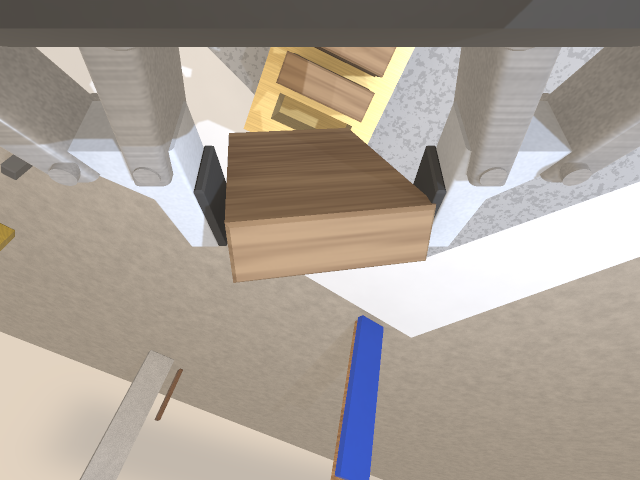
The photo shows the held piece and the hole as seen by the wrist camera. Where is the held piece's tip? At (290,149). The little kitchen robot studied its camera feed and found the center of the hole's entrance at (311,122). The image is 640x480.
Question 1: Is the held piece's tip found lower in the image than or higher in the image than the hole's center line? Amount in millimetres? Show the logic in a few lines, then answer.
Tip at (290,149), hole at (311,122)
Gap along the axis ≈ 78.2 mm
Pushed straight in, it lands at (305,121)
Its miss has a component of 0.5 px toward the top of the picture
Scale that way ≈ 1.82 px/mm
Offset = 0.5 / 1.82 = 0.3 mm
So: Higher, 0.3 mm
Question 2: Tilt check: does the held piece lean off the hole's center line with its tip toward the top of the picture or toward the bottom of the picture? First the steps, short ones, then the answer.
Tip at (290,149)
50 mm back along its center line: (316,203)
If it were straight, that would be at (269,188)
The difference has a component of 16.0 px toward the bottom of the picture
At about 3.73 px/mm, that's 16.0 / 3.73 = 4.3 mm
Its tail end leans asin(4.3 / 50) = 5° that way, so its tip points toward the top of the picture
So: Up
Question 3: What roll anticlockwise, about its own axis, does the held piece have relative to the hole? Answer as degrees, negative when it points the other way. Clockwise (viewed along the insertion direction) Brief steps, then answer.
Across its tip, its midline runs from (233,152) to (344,146)
Matched to the hole, that would run from (235,128) to (339,167)
So it's rolled about 24° anticlockwise
So: 24
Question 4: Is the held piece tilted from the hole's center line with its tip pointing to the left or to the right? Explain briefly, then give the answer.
Tip at (290,149)
50 mm back along its center line: (316,203)
If it were straight, that would be at (269,188)
The difference has a component of 45.6 px to the right
At about 3.89 px/mm, that's 45.6 / 3.89 = 11.7 mm
Its tail end leans asin(11.7 / 50) = 14° that way, so its tip points to the left
So: Left
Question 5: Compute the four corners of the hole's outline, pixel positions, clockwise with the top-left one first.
(280,92), (352,126), (341,150), (270,118)
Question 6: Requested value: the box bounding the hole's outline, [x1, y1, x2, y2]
[270, 92, 352, 150]
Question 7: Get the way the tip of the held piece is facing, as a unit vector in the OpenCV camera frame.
[-0.20, -0.50, 0.84]
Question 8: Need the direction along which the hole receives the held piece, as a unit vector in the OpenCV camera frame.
[0.03, -0.43, 0.90]
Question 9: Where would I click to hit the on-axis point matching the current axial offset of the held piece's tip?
(300,150)
